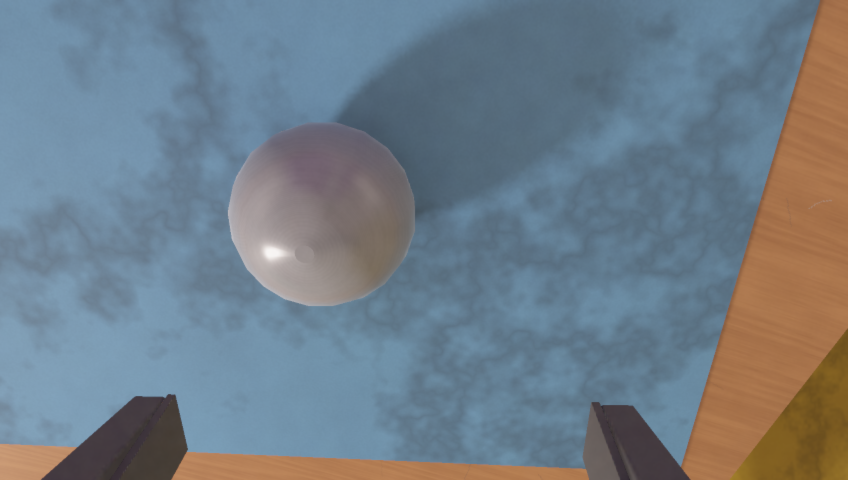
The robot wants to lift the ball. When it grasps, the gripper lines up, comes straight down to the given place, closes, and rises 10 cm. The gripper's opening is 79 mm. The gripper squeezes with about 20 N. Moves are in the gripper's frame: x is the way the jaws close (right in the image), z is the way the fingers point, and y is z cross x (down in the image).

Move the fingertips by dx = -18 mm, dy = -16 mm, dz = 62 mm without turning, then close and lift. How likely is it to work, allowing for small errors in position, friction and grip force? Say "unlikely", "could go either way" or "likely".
likely

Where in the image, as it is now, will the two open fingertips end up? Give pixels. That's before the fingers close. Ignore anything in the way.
[202, 226] and [477, 229]

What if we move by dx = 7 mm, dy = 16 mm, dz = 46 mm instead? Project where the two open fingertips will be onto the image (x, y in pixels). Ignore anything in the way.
[285, 351] and [565, 355]

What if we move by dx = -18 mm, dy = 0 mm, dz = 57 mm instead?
[206, 281] and [477, 285]

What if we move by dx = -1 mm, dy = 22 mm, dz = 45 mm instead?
[257, 371] and [533, 376]

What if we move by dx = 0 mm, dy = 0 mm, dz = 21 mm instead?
[222, 356] and [563, 361]

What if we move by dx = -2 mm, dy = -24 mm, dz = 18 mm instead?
[192, 271] and [570, 276]

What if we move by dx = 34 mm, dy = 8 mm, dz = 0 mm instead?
[357, 457] and [753, 465]

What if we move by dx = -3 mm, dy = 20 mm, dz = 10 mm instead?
[204, 458] and [550, 465]
